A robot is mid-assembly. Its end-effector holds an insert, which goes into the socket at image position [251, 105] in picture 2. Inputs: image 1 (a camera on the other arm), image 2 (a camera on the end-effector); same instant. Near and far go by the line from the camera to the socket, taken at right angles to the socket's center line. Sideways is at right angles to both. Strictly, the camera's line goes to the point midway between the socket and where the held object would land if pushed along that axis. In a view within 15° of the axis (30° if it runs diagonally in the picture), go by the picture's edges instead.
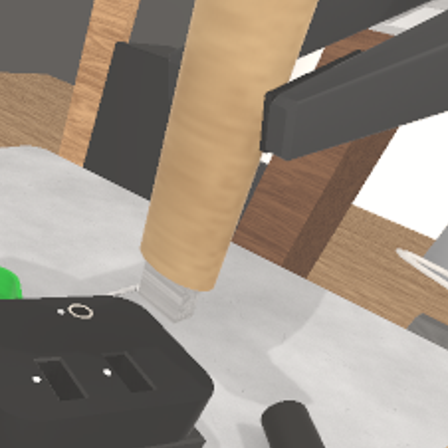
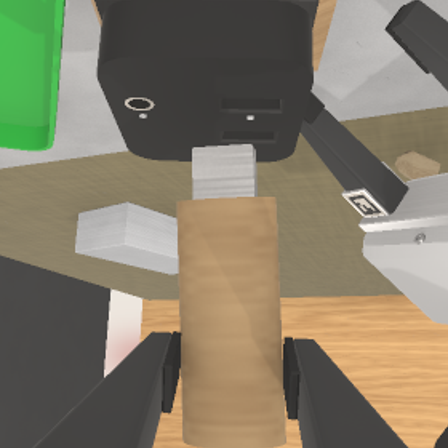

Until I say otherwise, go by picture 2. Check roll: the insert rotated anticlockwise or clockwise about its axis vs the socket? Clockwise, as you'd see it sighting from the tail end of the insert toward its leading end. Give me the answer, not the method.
anticlockwise

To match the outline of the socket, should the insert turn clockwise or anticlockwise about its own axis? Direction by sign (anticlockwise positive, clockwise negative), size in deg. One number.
-9

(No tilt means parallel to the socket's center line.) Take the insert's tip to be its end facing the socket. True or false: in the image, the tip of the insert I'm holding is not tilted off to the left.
False

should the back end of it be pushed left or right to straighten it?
left

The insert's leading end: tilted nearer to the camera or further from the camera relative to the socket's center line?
nearer

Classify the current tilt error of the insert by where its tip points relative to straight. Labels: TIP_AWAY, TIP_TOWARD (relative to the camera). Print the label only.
TIP_TOWARD

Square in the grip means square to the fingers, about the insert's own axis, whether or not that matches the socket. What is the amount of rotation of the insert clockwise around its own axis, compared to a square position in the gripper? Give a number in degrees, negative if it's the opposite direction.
-9

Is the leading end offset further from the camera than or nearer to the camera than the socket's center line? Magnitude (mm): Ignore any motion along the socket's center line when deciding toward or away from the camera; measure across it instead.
nearer, 9.2 mm
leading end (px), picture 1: [164, 306]
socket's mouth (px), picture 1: [128, 370]
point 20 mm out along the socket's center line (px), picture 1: [155, 309]
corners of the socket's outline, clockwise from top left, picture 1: [104, 354], [125, 352], [154, 388], [132, 390]
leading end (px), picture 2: [224, 147]
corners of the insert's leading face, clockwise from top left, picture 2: [193, 147], [251, 143], [254, 148], [198, 151]
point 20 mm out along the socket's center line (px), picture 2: [250, 175]
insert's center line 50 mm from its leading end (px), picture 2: [230, 352]
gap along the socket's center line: 16.1 mm
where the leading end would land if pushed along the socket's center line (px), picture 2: [225, 89]
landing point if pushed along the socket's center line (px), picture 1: [143, 353]
